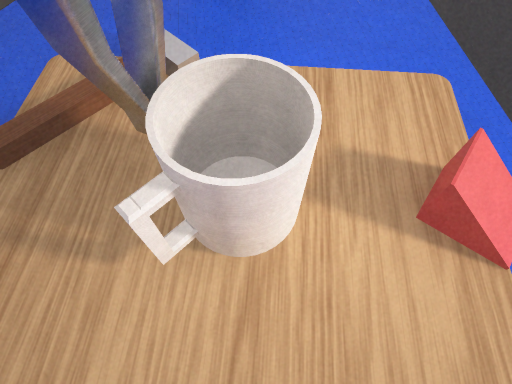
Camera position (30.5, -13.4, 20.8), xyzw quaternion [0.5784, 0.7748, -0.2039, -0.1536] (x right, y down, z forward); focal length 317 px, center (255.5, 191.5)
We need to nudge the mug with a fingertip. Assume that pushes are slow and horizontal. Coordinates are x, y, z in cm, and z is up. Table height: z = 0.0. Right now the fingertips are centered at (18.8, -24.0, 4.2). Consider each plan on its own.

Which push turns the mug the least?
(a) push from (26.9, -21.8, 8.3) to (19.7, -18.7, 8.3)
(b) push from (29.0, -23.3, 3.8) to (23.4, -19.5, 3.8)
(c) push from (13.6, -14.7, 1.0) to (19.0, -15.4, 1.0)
(b)
